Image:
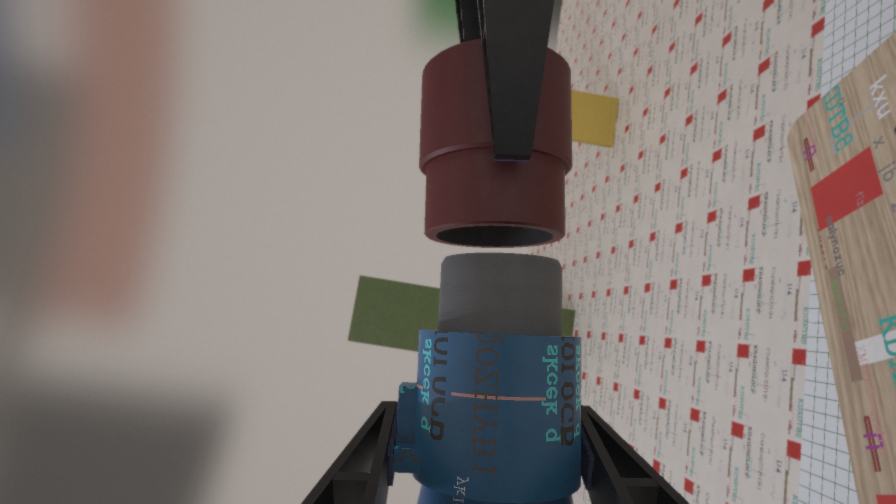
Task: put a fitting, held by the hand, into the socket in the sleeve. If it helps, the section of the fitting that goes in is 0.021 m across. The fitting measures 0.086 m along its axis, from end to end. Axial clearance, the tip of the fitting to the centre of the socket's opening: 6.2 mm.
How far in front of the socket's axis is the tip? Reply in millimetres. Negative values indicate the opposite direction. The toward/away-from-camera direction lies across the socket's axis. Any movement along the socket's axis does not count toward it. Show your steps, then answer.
Tip at [501, 260], socket at [494, 237]
Gap along the axis ≈ 6.2 mm
Pushed straight in, it lands at [501, 226]
Its miss has a component of 11.2 px toward the viewer
Scale that way ≈ 1.0 px/mm
Offset = 11.2 / 1.0 = 11.2 mm
Answer: 11.2
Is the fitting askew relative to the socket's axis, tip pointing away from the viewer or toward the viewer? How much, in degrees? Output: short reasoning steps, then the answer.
Tip at [501, 260]
30 mm back along its center line: [496, 439]
If it were straight, that would be at [499, 440]
The difference has a component of 0.1 px away from the viewer
At about 1.28 px/mm, that's 0.1 / 1.28 = 0.1 mm
Its tail end leans asin(0.1 / 30) = 0° that way
Answer: 0°
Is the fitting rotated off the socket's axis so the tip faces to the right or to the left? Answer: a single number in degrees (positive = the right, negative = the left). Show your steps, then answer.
Tip at [501, 260]
30 mm back along its center line: [496, 439]
If it were straight, that would be at [499, 440]
The difference has a component of 3.7 px to the left
At about 6.05 px/mm, that's 3.7 / 6.05 = 0.6 mm
Its tail end leans asin(0.6 / 30) = 1° that way, so its tip points to the right
Answer: 1
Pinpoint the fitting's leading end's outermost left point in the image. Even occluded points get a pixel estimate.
[444, 259]
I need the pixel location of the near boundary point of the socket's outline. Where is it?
[493, 225]
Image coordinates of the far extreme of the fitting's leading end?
[500, 267]
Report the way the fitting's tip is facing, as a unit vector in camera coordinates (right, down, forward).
[0.04, -0.99, 0.15]
